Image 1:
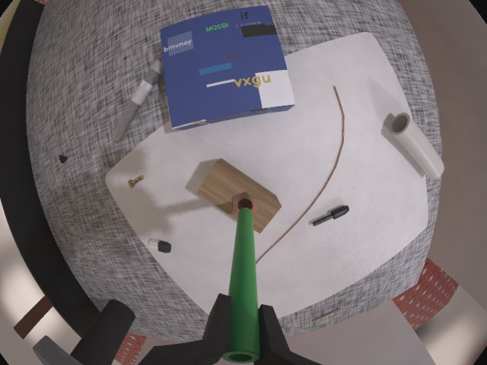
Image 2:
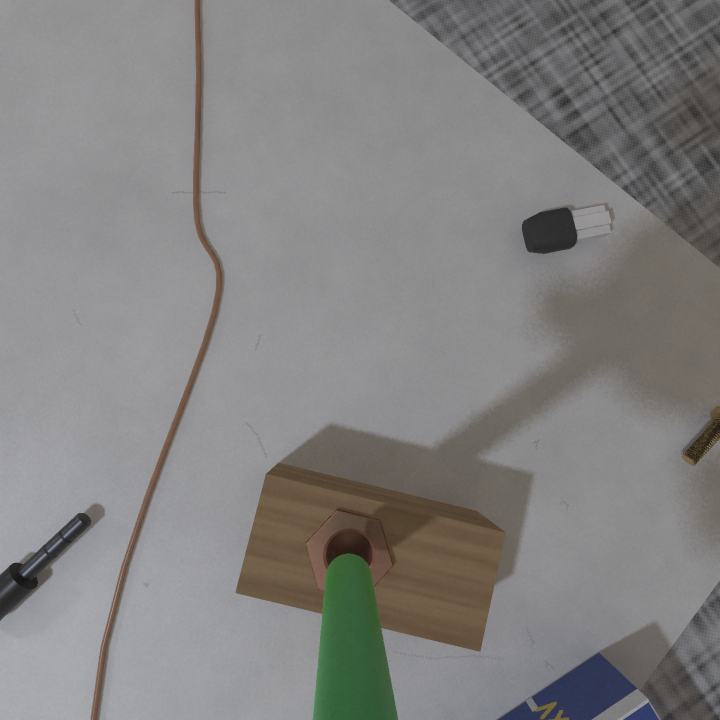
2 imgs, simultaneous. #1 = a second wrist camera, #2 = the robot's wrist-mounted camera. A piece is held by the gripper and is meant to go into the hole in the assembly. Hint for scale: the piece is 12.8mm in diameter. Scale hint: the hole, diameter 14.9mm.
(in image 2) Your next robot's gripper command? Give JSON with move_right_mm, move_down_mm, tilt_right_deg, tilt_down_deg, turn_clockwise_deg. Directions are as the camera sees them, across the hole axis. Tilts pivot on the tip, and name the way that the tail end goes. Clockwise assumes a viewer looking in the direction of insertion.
{"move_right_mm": 0.6, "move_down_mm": -0.5, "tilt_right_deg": 0, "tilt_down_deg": 0, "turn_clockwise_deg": 0}
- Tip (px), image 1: (245, 214)
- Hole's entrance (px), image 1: (244, 205)
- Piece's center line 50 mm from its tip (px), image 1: (244, 244)
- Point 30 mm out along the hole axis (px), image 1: (244, 218)
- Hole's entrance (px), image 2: (349, 555)
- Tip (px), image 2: (348, 577)
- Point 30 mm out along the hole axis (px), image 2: (351, 583)
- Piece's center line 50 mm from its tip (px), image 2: (352, 650)
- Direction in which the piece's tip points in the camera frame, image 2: [-0.04, 0.10, 0.99]
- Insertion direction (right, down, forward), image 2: [-0.04, 0.09, 0.99]
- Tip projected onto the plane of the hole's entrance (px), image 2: (347, 556)
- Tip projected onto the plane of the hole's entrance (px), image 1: (245, 205)
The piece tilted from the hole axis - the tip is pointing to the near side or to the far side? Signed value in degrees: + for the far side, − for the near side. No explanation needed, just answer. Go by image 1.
0
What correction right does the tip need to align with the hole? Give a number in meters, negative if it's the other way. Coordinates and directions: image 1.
-0.0008
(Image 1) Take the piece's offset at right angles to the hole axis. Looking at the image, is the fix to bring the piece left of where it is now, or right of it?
The fix is to bring it left.
